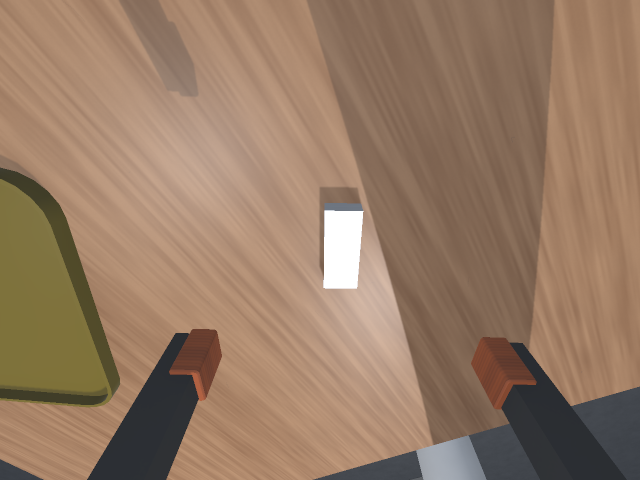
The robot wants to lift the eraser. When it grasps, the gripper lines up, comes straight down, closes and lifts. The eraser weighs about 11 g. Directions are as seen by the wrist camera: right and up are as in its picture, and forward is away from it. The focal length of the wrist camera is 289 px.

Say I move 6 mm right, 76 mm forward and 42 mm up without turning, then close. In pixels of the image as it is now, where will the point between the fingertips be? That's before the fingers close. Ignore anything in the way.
(344, 232)

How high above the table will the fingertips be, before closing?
5 mm

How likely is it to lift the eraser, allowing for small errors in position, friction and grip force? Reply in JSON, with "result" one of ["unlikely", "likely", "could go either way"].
{"result": "likely"}

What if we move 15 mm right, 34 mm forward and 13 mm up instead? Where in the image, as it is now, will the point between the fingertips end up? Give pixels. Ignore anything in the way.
(372, 292)

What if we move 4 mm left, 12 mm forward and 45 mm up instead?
(333, 220)

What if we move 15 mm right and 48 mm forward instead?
(368, 312)

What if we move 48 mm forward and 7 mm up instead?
(338, 298)

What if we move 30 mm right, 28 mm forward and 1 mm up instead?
(409, 322)

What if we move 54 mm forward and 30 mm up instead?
(337, 253)

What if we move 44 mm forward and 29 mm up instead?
(338, 256)
